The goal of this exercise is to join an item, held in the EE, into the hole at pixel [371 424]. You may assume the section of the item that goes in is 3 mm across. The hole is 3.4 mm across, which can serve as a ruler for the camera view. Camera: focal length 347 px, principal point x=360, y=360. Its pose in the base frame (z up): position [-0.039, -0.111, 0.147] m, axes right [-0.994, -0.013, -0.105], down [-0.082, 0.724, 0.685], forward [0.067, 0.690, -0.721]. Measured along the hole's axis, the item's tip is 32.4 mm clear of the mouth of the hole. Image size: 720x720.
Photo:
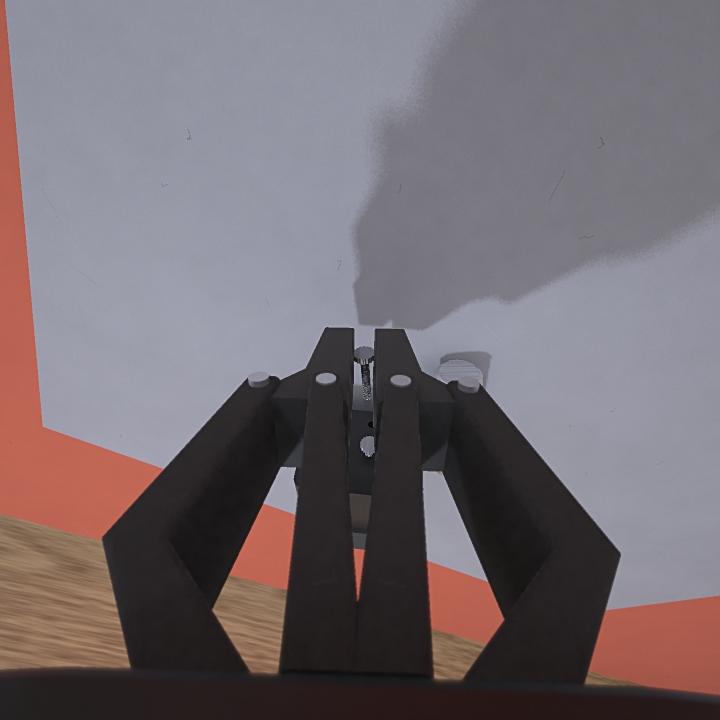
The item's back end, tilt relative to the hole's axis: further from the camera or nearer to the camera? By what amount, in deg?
further, 5 degrees

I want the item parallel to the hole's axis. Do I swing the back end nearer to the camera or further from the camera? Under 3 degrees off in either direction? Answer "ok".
nearer

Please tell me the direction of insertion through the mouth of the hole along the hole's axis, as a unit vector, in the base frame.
[0.00, 1.00, 0.00]

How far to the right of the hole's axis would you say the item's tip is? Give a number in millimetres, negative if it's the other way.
-2

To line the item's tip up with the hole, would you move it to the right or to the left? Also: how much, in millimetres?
right, 2 mm

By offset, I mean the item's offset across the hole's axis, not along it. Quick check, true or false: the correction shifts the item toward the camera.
False

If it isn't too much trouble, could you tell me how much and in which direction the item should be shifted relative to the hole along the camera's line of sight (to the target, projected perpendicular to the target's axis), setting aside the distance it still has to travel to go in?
12 mm away from the camera

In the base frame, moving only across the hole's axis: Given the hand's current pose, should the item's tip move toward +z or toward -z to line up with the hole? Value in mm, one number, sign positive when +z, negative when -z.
-12

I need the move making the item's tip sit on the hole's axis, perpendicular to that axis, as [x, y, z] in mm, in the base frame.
[-1.7, 0.0, -11.7]

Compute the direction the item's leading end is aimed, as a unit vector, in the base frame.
[-0.09, 0.99, 0.09]

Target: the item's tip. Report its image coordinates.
x=367, y=397

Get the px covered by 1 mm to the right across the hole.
2.2

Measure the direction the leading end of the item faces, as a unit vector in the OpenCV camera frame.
[0.07, 0.78, 0.62]

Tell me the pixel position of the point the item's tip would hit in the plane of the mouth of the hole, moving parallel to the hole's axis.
x=365, y=446

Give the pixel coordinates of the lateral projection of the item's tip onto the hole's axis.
x=374, y=374
